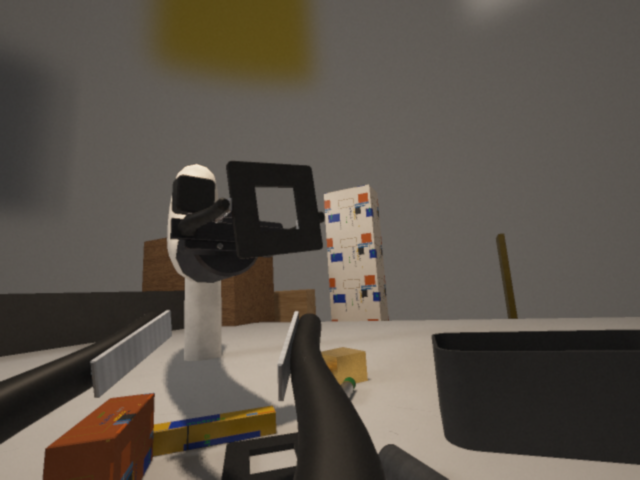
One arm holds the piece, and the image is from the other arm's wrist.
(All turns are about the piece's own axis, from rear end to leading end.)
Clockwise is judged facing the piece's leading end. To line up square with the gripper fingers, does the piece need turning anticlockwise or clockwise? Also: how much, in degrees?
clockwise, 8°
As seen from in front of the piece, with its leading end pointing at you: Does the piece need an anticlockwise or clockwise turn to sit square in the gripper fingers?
clockwise
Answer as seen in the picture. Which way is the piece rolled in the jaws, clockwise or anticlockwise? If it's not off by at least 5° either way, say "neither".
anticlockwise
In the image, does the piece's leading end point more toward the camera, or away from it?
toward
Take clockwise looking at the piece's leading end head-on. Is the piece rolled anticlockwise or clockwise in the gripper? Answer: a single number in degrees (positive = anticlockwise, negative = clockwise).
+8
